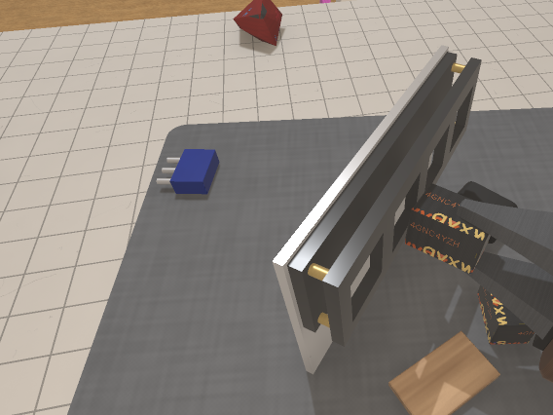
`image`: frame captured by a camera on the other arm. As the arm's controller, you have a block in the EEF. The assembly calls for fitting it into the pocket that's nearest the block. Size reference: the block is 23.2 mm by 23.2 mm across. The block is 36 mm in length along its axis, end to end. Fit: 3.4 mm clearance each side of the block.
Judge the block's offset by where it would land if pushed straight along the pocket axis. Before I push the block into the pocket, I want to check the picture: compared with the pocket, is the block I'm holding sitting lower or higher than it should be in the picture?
higher
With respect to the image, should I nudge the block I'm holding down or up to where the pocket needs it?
down
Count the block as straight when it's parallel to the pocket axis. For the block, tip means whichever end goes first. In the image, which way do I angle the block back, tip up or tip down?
Tip down
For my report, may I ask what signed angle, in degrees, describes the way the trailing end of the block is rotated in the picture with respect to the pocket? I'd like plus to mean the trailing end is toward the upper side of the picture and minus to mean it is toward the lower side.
-4°
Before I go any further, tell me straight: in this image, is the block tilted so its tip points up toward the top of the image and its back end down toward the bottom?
Yes
